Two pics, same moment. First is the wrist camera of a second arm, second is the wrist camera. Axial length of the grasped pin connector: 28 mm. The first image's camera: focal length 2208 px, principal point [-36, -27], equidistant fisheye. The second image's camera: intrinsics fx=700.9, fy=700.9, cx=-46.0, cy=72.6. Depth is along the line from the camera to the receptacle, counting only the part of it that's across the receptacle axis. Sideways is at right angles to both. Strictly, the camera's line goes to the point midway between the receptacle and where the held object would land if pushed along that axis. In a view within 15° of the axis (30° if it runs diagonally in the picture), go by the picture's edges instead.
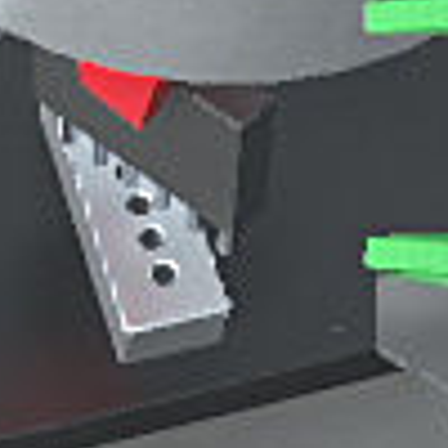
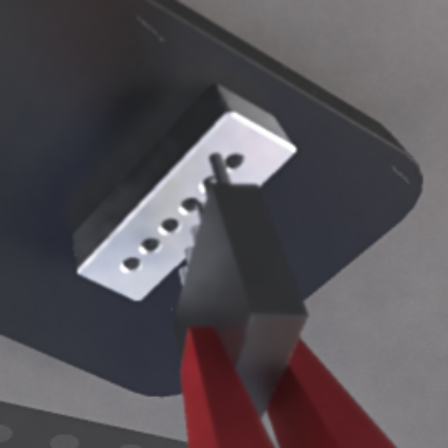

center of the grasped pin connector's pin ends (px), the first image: [146, 192]
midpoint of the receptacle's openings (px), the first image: [133, 186]
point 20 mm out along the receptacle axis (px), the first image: [145, 98]
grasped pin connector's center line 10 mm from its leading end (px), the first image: [148, 142]
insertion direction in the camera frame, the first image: [-0.01, 0.60, 0.80]
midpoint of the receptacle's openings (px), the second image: [180, 216]
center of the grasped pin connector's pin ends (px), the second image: [199, 218]
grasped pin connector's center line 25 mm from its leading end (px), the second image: [241, 368]
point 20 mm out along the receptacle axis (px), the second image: [217, 314]
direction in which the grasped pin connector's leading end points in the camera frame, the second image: [0.07, -0.59, 0.80]
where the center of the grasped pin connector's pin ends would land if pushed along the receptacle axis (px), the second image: [192, 201]
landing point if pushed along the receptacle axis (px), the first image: [144, 209]
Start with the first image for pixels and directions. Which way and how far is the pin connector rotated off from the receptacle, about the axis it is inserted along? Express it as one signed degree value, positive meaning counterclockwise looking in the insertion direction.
+32°
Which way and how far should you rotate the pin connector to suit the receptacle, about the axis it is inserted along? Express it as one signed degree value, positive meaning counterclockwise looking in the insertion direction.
-32°
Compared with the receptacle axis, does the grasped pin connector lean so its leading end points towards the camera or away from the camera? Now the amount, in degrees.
towards, 6 degrees
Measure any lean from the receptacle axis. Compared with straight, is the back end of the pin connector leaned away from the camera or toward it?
Away from the camera
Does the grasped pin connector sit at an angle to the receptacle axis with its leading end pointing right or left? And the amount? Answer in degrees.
right, 4 degrees
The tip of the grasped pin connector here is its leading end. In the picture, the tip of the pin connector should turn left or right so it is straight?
left
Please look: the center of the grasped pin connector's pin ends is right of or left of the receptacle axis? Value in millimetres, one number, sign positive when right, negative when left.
2
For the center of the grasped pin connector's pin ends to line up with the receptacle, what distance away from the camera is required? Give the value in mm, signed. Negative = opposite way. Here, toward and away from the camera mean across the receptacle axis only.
3
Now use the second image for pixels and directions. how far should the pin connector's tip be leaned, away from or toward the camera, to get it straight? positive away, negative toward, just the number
+5°
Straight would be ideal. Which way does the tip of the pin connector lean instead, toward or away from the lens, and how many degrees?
Toward the lens, 5°
